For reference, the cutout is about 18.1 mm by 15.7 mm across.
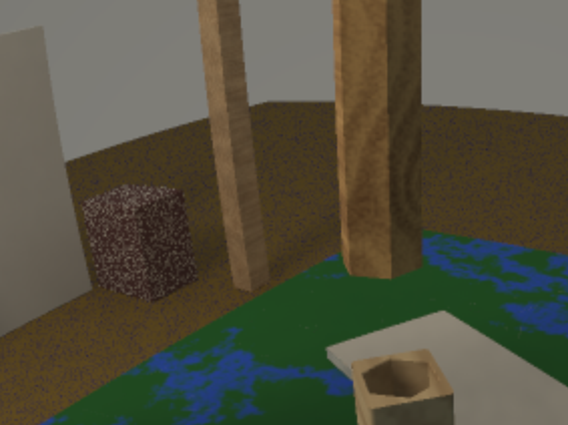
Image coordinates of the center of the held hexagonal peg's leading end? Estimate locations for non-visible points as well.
(381, 263)
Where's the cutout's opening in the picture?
(400, 376)
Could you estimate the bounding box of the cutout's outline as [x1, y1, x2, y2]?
[363, 358, 437, 396]
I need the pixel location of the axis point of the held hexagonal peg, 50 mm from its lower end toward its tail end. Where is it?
(376, 27)
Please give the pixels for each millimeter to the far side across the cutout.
2.3
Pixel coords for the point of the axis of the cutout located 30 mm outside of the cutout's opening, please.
(391, 251)
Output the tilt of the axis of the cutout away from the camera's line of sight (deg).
59.3°
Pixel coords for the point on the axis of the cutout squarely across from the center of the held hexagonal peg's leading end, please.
(393, 271)
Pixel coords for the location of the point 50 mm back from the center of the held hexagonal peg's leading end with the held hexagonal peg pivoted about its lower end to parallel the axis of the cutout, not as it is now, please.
(367, 27)
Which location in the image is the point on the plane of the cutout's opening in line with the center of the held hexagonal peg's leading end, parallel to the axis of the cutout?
(389, 366)
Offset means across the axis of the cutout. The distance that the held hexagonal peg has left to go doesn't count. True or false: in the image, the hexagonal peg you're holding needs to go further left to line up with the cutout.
False
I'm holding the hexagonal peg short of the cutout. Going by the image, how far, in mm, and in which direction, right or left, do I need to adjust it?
2.3 mm, right
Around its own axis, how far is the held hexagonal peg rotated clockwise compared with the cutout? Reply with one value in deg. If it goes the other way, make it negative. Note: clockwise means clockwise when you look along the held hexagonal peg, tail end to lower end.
-0.5
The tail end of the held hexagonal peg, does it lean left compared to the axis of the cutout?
no
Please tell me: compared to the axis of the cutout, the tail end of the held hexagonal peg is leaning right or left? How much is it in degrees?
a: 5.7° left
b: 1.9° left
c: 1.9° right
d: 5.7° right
c
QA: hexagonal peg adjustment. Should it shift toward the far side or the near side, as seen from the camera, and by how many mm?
Near side, 4.9 mm
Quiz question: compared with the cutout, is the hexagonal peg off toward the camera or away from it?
Away from it
